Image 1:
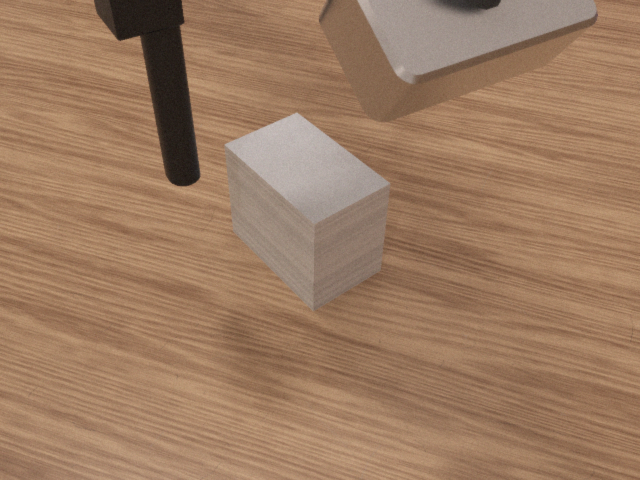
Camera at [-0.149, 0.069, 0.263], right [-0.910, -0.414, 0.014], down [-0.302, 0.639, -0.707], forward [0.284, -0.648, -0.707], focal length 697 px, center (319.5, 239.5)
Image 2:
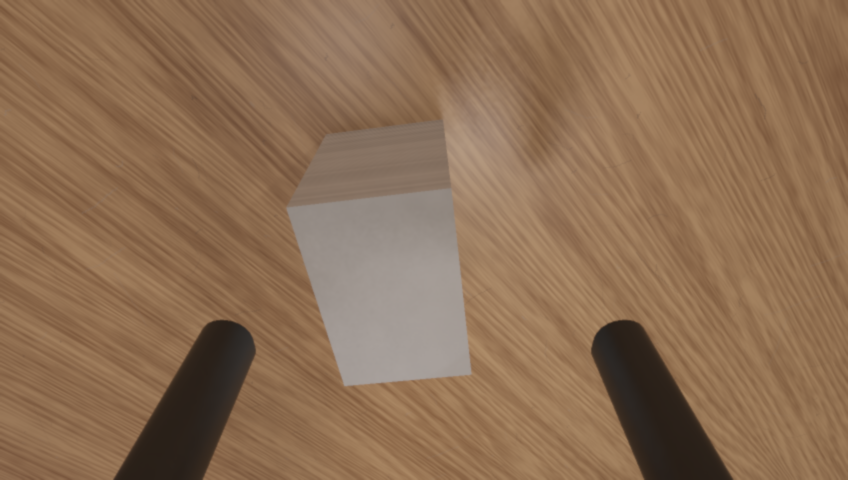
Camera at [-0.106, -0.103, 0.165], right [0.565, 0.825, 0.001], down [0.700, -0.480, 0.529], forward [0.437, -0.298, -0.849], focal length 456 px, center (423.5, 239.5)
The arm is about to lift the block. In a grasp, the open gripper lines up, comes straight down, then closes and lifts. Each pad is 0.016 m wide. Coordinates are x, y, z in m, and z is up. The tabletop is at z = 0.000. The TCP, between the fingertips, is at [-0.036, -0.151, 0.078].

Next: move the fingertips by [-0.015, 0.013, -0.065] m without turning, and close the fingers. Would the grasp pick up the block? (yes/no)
yes

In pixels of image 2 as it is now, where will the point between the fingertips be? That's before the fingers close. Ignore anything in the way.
[430, 170]

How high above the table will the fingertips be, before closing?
0.013 m
